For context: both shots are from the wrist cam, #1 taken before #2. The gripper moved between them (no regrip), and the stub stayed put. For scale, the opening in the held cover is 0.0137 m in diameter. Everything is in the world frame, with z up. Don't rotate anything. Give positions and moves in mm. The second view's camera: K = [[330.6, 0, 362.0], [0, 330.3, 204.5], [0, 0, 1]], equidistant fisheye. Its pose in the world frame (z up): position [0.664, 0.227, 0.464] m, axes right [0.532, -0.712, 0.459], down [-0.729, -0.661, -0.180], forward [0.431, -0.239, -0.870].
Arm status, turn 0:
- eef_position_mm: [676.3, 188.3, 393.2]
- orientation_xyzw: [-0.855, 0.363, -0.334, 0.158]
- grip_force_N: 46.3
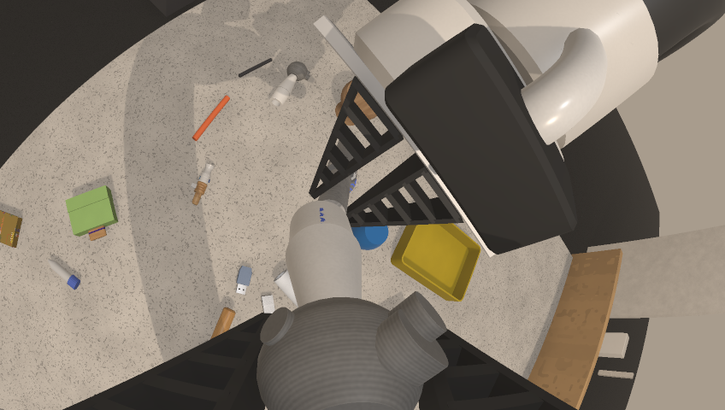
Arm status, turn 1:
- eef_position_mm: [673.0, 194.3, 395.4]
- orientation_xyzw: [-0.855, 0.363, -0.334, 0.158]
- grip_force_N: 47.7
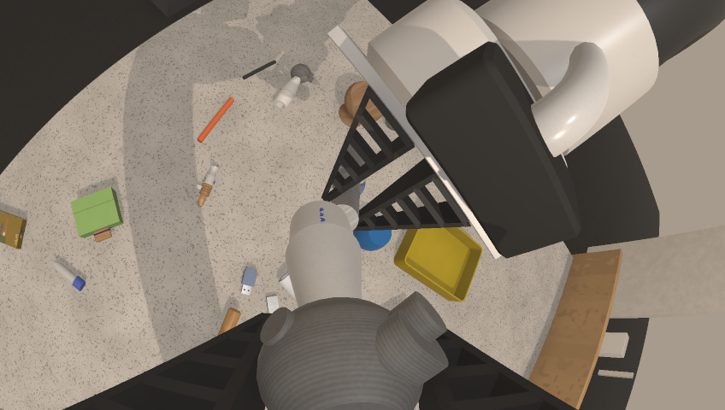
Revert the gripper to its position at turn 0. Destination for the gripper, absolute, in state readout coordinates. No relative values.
[676.3, 188.3, 393.2]
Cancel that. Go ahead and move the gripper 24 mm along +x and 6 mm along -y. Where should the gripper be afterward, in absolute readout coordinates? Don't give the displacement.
[697.0, 188.3, 395.4]
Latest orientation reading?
[-0.855, 0.363, -0.334, 0.158]
